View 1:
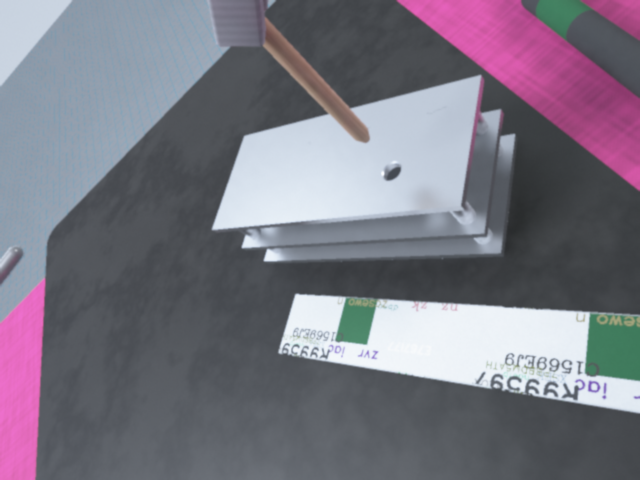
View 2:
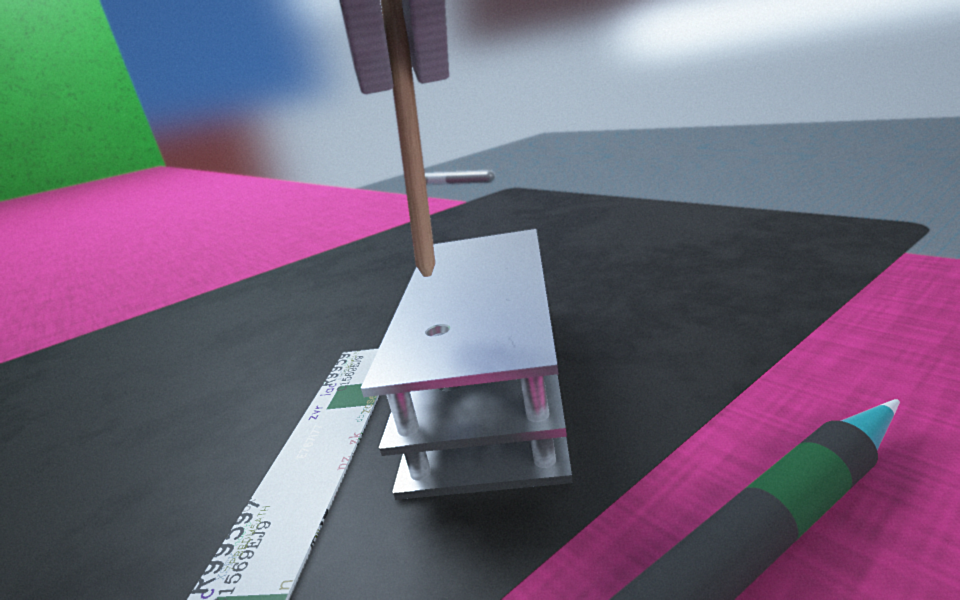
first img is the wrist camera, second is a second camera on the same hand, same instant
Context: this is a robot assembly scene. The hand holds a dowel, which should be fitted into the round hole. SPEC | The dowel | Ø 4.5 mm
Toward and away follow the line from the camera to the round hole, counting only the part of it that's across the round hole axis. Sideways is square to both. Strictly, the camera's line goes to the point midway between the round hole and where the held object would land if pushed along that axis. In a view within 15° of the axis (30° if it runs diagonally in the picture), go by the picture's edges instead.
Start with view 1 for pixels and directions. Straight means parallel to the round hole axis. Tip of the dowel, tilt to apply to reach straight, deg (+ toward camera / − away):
-6°
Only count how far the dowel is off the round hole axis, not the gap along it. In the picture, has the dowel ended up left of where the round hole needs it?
No
